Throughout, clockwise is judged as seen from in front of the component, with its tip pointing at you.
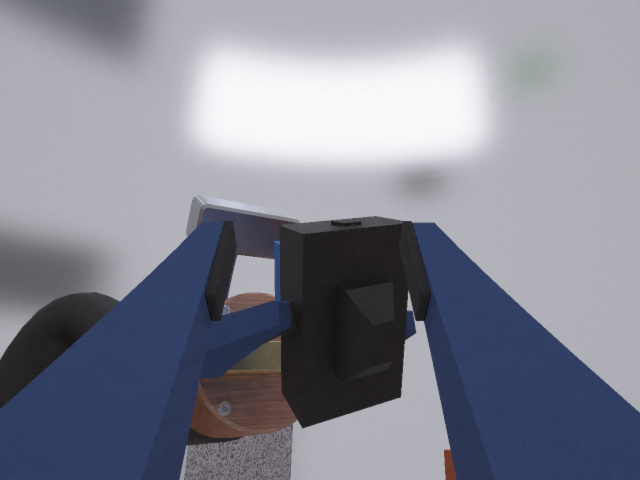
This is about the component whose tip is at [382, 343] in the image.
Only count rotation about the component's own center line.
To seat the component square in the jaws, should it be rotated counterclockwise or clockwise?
clockwise
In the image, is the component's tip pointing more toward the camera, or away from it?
toward
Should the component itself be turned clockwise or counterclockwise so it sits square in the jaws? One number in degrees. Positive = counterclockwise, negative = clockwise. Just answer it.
-14
